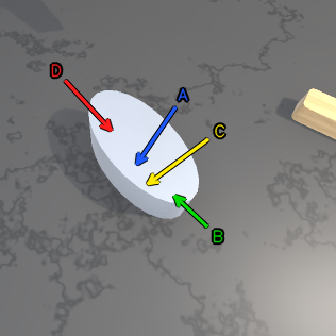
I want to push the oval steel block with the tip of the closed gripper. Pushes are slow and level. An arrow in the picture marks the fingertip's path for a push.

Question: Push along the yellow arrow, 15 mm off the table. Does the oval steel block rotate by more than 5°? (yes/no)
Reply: yes
